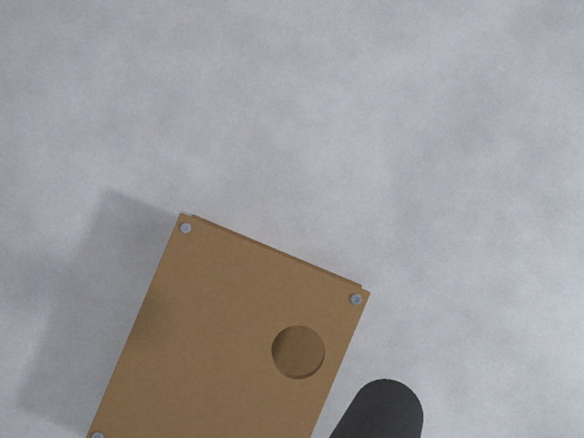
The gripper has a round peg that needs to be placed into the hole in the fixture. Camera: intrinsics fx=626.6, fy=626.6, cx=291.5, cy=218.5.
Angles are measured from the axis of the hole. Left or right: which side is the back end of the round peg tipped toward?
Left
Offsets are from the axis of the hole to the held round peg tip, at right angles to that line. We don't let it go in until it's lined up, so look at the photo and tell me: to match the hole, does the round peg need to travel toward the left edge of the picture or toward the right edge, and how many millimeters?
Toward the left edge, 29.5 mm
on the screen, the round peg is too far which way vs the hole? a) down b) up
a
